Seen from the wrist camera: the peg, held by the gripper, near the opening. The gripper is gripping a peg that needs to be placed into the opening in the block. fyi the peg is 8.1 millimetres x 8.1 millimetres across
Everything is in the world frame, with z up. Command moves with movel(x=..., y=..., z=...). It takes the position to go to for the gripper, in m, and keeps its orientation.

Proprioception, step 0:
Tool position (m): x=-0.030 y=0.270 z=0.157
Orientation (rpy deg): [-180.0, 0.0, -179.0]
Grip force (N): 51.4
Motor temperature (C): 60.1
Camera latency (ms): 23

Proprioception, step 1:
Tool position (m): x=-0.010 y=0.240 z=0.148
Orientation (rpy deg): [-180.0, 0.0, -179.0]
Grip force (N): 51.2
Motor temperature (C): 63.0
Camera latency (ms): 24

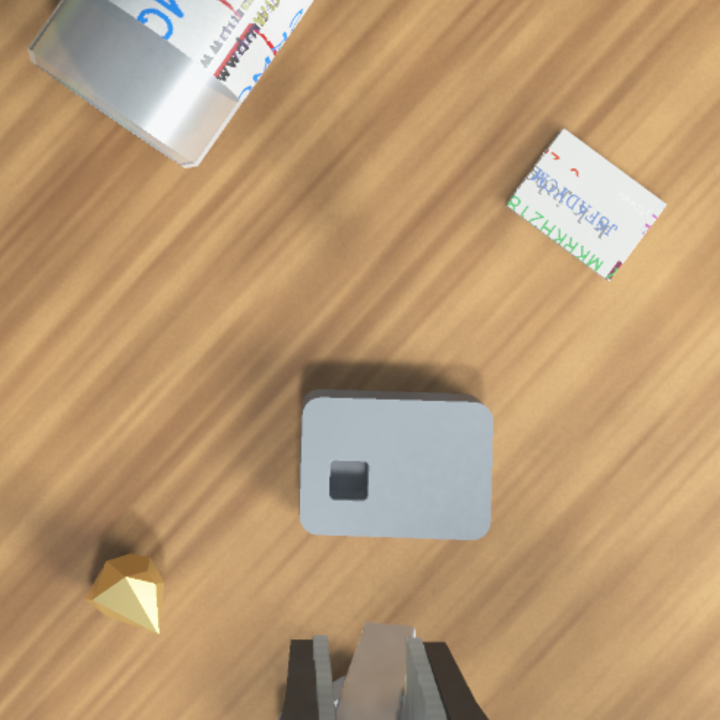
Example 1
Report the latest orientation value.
[-180.0, 0.0, -179.0]
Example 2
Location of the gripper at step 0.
x=-0.030 y=0.270 z=0.157
